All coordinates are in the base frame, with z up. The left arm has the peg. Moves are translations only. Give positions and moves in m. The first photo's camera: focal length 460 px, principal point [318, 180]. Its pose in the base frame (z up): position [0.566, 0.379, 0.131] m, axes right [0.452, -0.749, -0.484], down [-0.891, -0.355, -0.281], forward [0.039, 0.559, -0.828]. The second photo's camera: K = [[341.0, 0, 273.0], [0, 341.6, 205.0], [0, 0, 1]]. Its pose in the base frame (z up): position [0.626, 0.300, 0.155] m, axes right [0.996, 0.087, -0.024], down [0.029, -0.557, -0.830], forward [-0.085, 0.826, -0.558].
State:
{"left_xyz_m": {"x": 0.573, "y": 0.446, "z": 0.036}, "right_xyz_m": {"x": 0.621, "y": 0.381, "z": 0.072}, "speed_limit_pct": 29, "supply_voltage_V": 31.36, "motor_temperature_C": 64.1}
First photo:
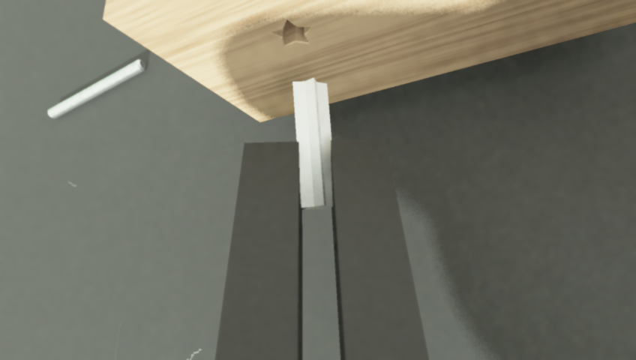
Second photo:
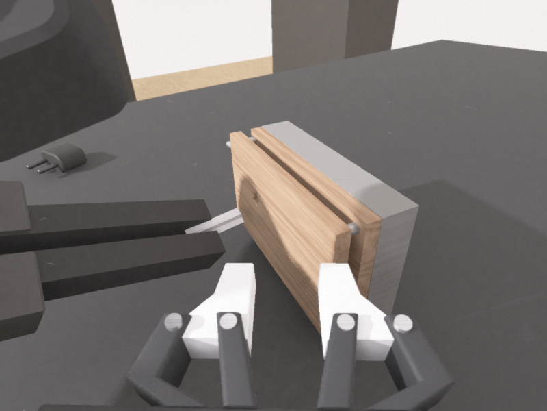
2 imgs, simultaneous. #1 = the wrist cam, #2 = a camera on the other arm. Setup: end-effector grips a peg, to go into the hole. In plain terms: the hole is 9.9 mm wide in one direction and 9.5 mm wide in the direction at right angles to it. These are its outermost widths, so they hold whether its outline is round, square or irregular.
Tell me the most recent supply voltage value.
31.36 V

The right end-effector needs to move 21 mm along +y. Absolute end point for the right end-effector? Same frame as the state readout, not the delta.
{"x": 0.621, "y": 0.402, "z": 0.072}
